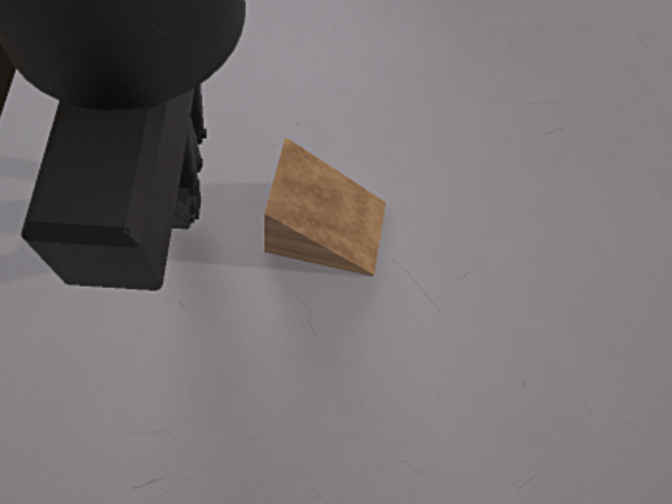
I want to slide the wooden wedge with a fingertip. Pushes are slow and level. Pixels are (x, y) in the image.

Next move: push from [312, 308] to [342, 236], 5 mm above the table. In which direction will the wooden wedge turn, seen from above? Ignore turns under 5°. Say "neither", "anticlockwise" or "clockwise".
anticlockwise

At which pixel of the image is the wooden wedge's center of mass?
[312, 211]
